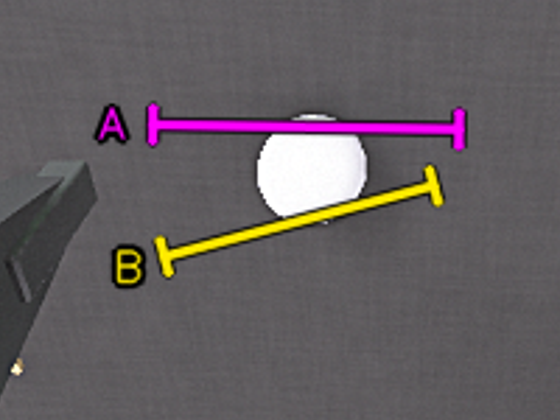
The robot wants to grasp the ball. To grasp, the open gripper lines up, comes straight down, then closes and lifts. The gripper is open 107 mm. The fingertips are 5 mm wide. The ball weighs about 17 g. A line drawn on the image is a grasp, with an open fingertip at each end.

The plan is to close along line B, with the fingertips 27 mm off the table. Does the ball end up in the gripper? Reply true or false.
false
